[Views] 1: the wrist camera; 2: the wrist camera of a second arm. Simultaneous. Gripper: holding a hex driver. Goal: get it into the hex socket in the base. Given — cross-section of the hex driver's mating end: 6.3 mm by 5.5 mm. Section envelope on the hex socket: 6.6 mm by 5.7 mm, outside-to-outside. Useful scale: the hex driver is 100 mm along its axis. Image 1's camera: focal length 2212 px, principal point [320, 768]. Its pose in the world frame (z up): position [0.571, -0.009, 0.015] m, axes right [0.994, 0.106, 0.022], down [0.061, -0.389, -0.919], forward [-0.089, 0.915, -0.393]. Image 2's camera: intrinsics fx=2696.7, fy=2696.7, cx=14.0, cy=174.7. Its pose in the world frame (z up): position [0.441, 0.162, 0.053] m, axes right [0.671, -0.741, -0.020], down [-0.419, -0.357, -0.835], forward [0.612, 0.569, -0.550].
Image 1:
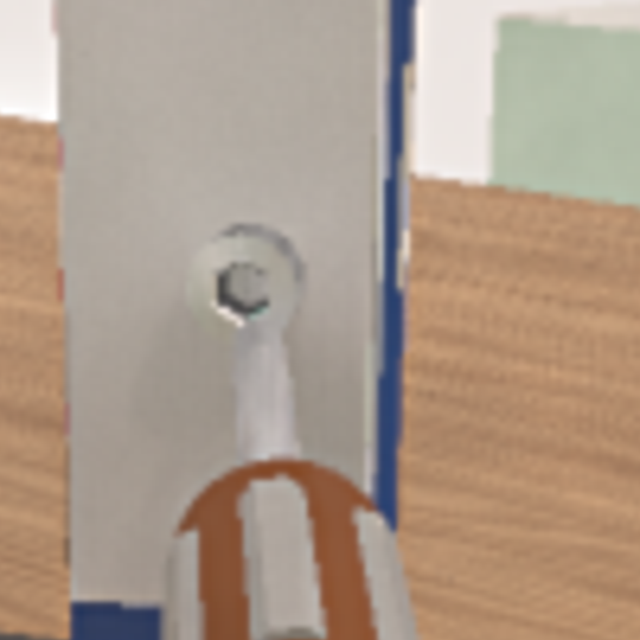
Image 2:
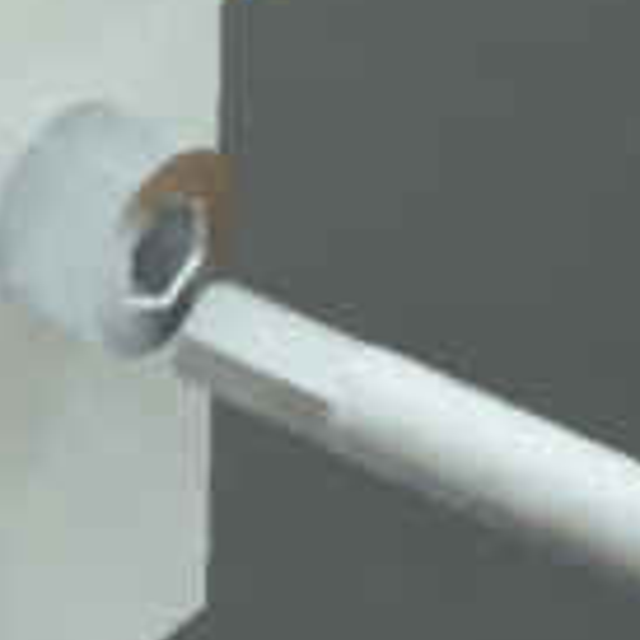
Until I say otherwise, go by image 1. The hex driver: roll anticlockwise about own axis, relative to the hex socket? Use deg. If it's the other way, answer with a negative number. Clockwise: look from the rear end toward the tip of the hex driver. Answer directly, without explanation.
0

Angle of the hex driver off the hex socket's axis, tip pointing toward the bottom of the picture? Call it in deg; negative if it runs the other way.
-7

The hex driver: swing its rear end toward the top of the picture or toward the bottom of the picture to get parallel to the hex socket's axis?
up

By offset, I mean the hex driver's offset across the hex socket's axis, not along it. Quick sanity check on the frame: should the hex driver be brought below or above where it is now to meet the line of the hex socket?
Above

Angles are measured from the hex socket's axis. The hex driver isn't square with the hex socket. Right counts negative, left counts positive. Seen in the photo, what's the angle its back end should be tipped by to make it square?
10°

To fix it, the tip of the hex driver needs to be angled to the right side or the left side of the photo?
It needs to be angled to the right side.
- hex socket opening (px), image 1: [241, 291]
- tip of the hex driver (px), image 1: [256, 343]
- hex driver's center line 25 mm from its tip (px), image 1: [265, 423]
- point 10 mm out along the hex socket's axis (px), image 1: [229, 308]
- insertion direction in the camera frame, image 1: [0.11, -0.39, 0.92]
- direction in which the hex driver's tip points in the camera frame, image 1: [-0.06, -0.50, 0.87]
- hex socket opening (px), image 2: [167, 253]
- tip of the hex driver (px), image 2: [195, 325]
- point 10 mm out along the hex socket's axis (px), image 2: [312, 323]
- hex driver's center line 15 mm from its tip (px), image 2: [433, 434]
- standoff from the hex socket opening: 1 mm
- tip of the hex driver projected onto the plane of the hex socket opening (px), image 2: [186, 321]
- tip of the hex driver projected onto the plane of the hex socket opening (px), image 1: [257, 342]

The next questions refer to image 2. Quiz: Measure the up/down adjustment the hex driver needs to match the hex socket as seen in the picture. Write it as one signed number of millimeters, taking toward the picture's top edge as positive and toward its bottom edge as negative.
+3 mm

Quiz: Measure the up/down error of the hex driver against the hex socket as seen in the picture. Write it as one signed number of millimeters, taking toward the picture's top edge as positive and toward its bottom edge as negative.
-3 mm
